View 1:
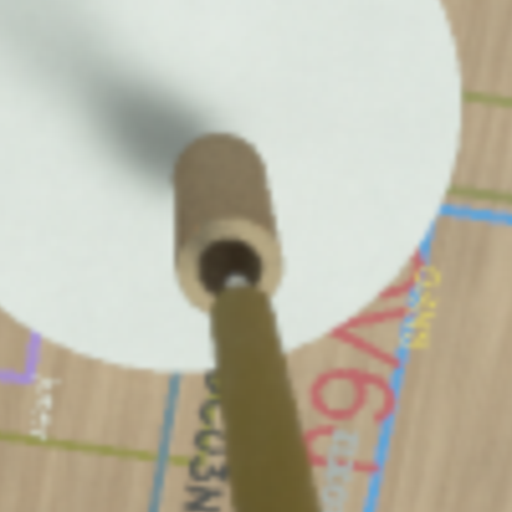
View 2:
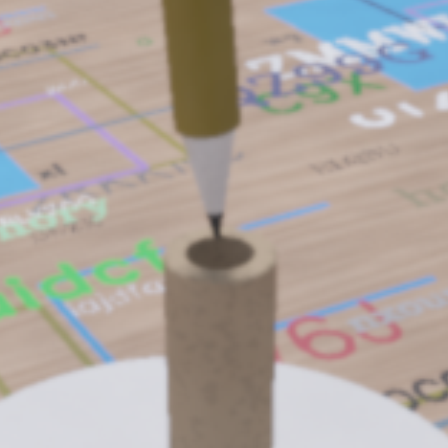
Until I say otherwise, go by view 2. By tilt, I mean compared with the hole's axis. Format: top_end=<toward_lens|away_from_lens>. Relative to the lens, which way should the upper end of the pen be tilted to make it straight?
top_end=away_from_lens

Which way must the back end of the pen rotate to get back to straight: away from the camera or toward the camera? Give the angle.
Away from the camera, 2°

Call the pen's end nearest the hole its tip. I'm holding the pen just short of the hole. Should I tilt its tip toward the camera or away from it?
Toward the camera.

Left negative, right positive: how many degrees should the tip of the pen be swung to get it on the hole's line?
-4°

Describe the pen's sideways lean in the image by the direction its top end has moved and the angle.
Left, 4°
